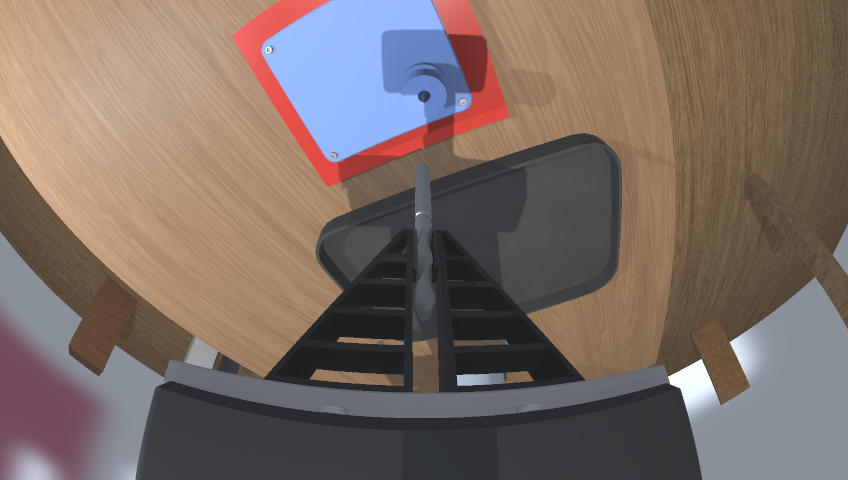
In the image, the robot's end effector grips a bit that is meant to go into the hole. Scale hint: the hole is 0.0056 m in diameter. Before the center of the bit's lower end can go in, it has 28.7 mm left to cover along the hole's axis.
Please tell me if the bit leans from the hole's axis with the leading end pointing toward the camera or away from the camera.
Toward
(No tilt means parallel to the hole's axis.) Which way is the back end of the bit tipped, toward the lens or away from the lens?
Away from the lens
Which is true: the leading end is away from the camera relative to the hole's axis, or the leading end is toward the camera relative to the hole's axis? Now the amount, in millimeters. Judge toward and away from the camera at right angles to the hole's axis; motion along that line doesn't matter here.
Away, 21 mm
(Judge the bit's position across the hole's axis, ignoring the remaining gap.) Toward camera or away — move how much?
21 mm toward the camera.
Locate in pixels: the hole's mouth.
x=424, y=96
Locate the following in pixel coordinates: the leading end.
x=422, y=168
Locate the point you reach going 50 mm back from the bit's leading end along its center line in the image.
x=424, y=272
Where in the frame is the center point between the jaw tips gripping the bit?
x=424, y=237
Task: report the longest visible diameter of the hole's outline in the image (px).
13 px
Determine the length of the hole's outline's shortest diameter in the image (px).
12 px
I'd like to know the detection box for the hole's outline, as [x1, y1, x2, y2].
[417, 90, 430, 102]
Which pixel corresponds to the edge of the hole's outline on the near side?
x=424, y=90
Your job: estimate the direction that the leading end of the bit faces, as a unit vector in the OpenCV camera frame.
[-0.02, -0.72, 0.69]
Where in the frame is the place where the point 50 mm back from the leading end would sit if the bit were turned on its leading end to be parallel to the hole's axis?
x=425, y=261
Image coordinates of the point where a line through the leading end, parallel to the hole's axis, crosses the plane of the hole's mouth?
x=421, y=139
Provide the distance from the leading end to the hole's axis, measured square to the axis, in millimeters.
21 mm
